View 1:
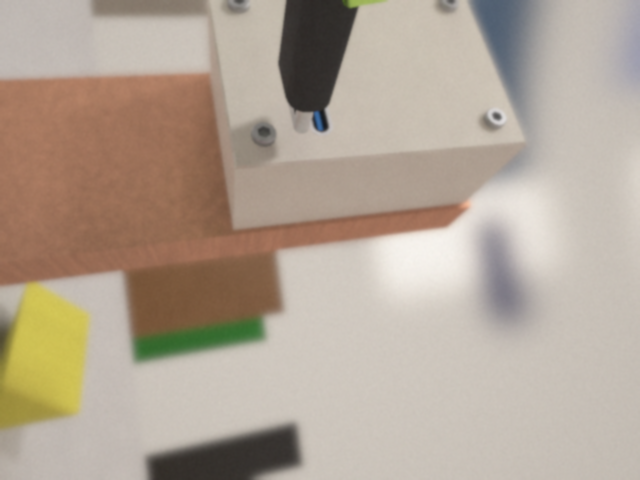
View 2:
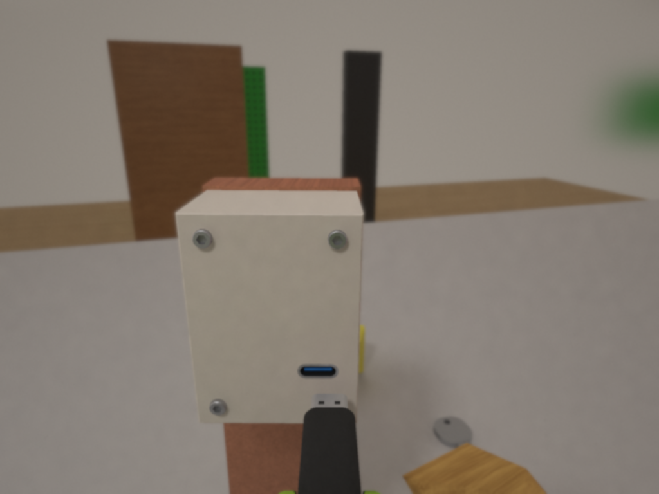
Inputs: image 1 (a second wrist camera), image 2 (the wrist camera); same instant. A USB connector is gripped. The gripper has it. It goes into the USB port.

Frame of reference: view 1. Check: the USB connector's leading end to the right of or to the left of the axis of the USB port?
Left
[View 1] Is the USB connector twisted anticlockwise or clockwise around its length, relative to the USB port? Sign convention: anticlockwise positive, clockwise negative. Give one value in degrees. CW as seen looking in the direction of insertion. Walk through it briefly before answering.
Across its leading end, its midline runs from [289, 113] to [305, 112]
Matched to the USB port, that would run from [289, 113] to [305, 112]
So it's rolled about 0°
So: 0
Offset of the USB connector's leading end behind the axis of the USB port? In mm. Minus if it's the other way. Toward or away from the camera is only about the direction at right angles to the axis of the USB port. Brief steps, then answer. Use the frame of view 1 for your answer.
View 1: leading end at [297, 112], USB port at [317, 111]
View 2: leading end at [329, 397], USB port at [317, 371]
Let g be the gap along the axis, d the offset away from view 1's camera, and s the offset to the right in view 1
s ≈ -3.2 mm
In view 1 it looks -1.1 mm out along the axis: 0.63 g + 0.78 d + 0.02 s = -1.1
In view 2 it looks 5.8 mm out along the axis: 0.58 g - 0.29 d - 0.77 s = 5.8
Solving: g = 3.6 mm, d = -4.3 mm
So: -4.3
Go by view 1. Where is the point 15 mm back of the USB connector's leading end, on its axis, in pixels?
[312, 41]
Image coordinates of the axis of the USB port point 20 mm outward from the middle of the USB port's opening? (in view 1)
[344, 16]
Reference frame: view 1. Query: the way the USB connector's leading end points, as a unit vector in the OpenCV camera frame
[-0.18, 0.37, 0.91]
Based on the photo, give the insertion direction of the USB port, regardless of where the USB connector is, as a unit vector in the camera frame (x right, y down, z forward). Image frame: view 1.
[-0.18, 0.37, 0.91]
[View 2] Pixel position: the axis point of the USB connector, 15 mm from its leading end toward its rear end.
[329, 447]
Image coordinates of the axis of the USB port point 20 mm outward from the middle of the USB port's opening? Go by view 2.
[315, 433]
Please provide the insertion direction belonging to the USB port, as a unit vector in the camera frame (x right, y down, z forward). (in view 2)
[0.00, -0.31, 0.95]
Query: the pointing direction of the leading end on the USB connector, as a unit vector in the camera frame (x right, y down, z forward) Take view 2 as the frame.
[0.00, -0.32, 0.95]
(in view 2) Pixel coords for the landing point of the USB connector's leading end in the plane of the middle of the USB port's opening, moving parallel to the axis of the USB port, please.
[329, 387]
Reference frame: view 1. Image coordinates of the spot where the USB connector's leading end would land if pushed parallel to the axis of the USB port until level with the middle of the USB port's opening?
[294, 126]
